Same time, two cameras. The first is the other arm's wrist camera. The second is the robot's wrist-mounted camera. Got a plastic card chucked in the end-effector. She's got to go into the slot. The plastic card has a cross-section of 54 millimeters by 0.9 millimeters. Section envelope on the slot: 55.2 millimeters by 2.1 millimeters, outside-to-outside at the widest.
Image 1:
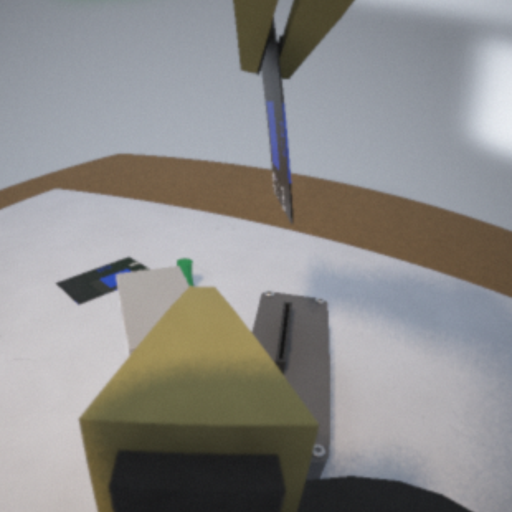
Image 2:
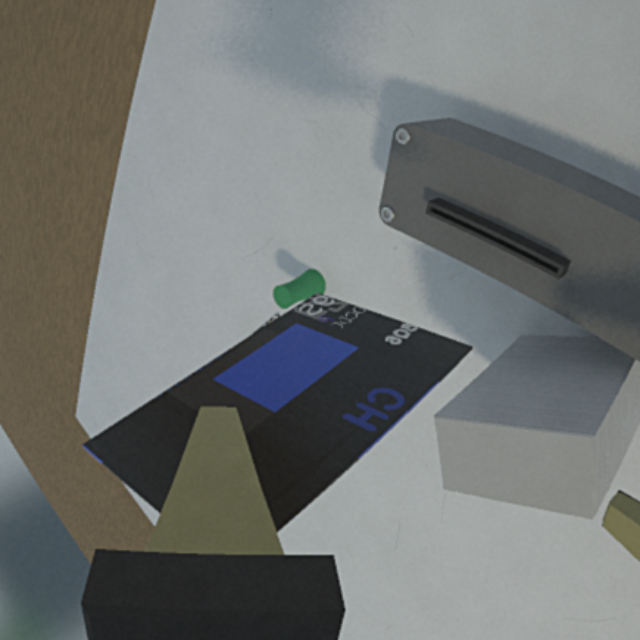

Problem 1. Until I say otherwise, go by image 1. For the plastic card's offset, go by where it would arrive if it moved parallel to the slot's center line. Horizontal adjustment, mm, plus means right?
8.1 mm
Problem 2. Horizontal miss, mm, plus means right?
-8.1 mm
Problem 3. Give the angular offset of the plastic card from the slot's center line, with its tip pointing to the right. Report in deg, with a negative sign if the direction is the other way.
8
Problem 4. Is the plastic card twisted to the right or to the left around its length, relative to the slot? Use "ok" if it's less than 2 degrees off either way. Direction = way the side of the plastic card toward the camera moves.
right
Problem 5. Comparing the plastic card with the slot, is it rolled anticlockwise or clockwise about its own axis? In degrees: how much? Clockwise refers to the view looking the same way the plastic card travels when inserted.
12 degrees anticlockwise
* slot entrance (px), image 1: (284, 328)
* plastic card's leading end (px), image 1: (282, 206)
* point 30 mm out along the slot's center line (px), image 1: (291, 280)
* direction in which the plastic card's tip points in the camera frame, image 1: [0.14, 0.82, 0.55]
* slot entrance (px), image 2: (492, 237)
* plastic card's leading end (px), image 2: (389, 317)
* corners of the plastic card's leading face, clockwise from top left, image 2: (320, 293), (468, 344), (468, 347), (321, 295)
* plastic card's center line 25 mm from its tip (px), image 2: (334, 360)
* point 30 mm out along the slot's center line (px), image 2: (456, 257)
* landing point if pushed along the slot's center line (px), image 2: (488, 258)
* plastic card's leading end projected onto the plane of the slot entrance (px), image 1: (270, 327)
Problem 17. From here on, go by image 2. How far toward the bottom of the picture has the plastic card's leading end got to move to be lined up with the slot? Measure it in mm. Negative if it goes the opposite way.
-5.9
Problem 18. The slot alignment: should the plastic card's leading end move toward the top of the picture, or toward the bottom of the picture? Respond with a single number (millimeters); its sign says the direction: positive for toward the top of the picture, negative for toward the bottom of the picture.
5.9
